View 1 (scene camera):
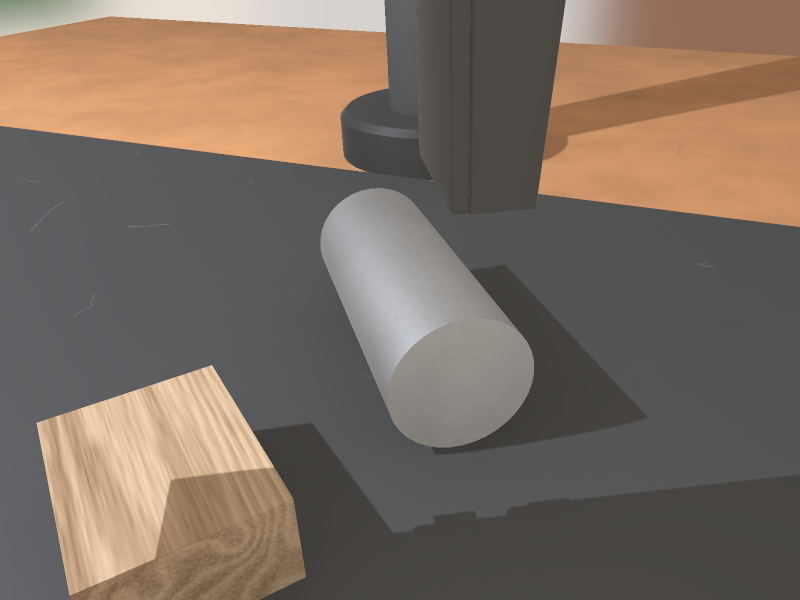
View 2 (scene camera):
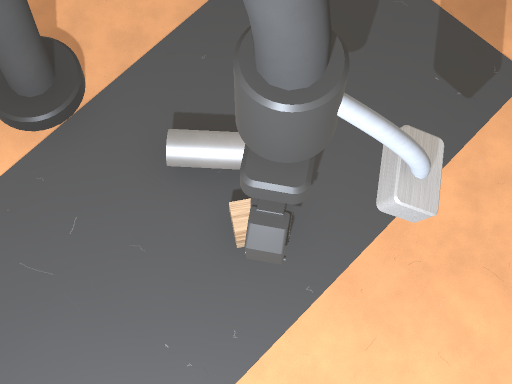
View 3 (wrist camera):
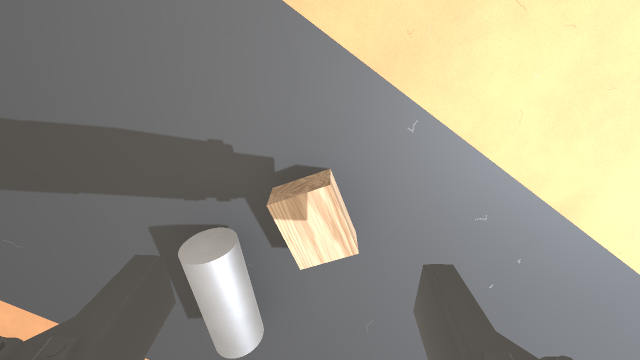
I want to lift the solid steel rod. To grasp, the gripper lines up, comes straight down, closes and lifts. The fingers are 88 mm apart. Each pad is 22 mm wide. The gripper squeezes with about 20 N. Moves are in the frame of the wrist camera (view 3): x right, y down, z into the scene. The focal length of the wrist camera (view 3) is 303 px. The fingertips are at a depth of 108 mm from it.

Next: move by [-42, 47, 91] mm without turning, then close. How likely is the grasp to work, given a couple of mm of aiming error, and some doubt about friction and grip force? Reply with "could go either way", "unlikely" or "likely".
likely
